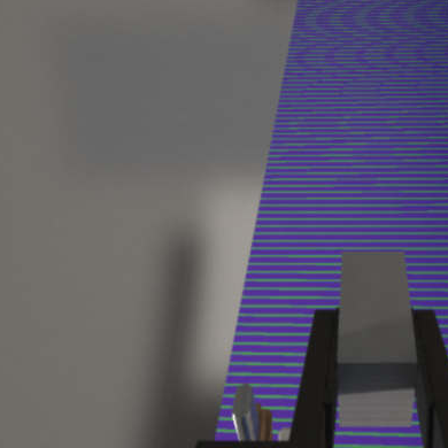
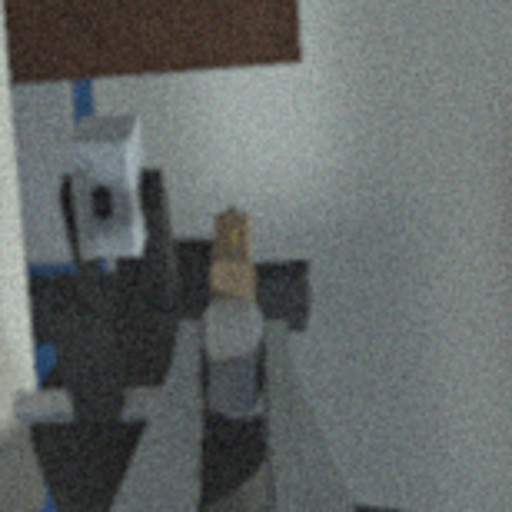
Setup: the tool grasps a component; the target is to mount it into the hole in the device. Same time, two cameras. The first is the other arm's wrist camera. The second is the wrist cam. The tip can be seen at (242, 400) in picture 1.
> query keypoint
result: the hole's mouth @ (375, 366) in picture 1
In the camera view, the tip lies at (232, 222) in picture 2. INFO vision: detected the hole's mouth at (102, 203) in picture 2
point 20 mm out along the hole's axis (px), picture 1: (374, 415)
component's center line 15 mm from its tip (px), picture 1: (248, 429)
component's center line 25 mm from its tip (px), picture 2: (232, 260)
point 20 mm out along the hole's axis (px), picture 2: (89, 237)
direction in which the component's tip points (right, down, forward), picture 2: [0.00, -0.39, 0.92]
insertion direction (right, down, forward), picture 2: [0.03, -0.46, 0.89]
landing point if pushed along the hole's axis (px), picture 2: (234, 204)
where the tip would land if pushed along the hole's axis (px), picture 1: (236, 372)
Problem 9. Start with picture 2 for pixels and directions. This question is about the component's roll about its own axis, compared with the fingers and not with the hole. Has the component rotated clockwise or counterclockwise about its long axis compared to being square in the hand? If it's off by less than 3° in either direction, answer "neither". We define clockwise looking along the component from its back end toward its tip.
neither
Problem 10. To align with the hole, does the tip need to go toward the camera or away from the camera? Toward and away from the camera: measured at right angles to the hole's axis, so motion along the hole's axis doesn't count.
away
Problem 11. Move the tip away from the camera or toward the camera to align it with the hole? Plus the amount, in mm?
8 mm away
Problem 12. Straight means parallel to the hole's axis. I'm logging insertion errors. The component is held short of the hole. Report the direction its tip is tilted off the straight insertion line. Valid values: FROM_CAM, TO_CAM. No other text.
FROM_CAM
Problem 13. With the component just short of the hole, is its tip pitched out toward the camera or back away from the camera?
Back away from the camera
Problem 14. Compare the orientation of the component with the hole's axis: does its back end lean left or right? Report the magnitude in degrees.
1° right
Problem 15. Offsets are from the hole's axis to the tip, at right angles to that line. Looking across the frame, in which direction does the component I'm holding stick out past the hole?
To the right.
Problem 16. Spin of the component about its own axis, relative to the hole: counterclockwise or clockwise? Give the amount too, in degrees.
3° clockwise
